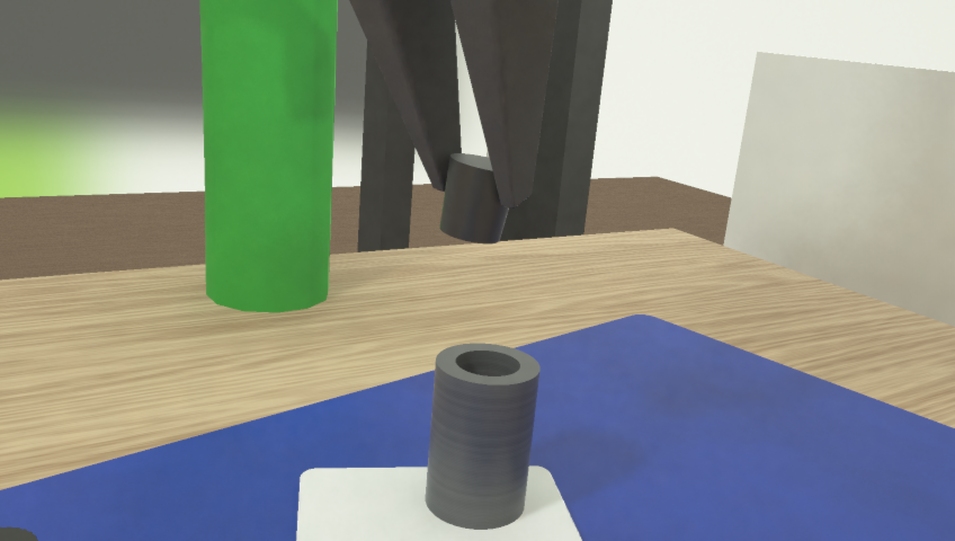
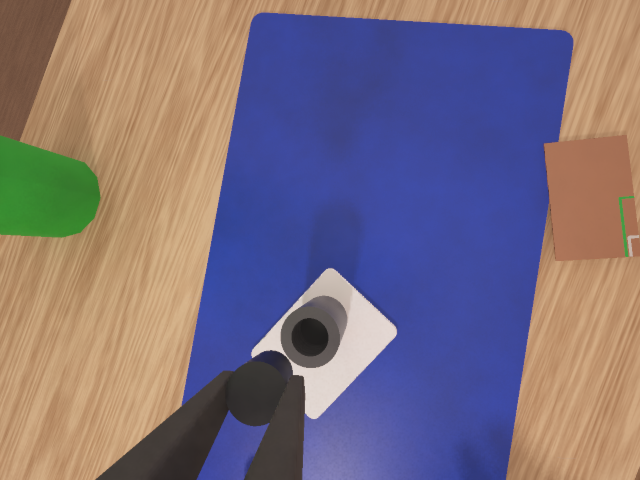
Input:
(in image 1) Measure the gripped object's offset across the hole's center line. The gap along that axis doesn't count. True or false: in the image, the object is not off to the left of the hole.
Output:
False

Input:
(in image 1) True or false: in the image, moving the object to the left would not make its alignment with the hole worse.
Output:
False

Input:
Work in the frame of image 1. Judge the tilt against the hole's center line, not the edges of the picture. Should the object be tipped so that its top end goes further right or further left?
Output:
left

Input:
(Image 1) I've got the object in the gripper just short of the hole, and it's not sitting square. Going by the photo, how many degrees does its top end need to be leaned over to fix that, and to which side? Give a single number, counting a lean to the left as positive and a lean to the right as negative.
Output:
7°

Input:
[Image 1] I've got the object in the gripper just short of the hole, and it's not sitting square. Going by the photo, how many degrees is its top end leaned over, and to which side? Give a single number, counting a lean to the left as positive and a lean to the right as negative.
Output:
-7°

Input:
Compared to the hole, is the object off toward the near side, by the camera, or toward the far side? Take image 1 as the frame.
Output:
Toward the far side, 1 mm.
